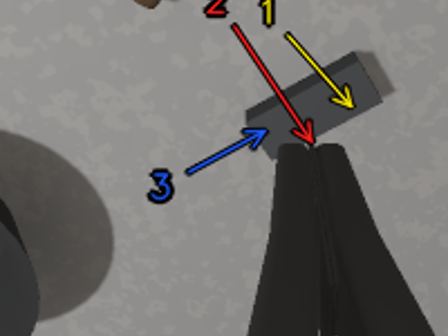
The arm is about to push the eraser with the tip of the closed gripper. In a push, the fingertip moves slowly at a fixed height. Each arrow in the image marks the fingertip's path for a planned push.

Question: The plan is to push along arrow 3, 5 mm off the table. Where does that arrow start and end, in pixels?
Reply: From (188, 172) to (264, 131)

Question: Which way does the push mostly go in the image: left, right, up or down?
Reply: right

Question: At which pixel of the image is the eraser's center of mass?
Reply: (312, 106)

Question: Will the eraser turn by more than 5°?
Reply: No.
